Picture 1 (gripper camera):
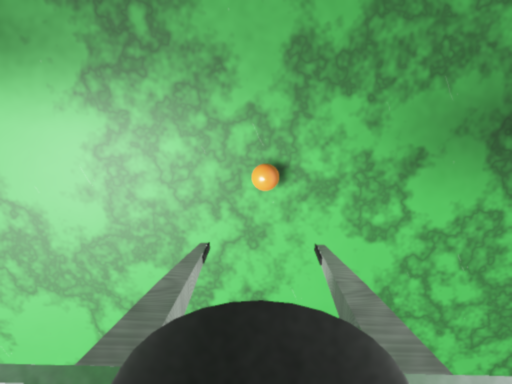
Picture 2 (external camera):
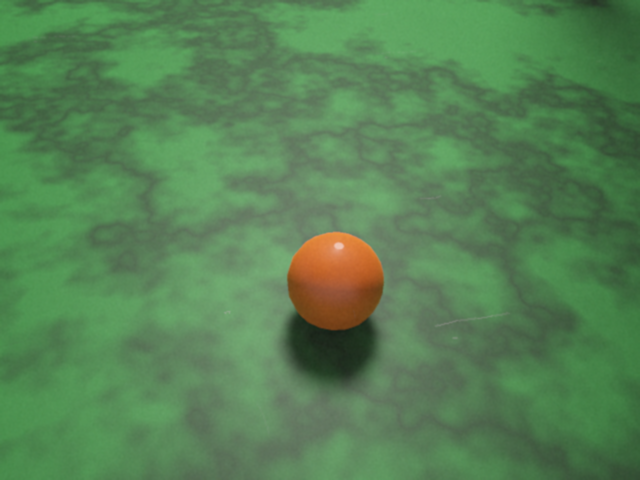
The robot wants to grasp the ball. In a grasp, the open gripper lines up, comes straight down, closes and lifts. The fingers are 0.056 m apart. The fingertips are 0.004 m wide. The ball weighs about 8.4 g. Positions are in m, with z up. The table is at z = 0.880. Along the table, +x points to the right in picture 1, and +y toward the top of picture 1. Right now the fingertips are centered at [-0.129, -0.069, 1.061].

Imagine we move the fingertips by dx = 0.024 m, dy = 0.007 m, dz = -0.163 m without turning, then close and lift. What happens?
A finger hits the ball on the way in.
